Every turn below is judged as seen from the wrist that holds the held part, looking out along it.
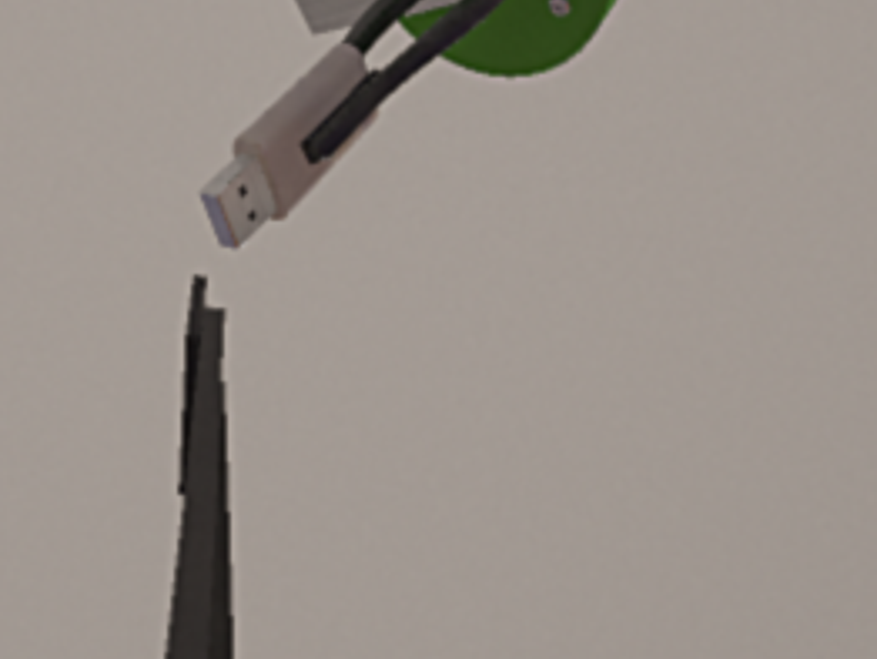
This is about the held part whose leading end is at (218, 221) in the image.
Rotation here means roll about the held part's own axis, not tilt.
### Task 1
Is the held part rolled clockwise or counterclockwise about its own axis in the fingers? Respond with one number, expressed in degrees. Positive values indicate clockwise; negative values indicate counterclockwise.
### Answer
-11.3
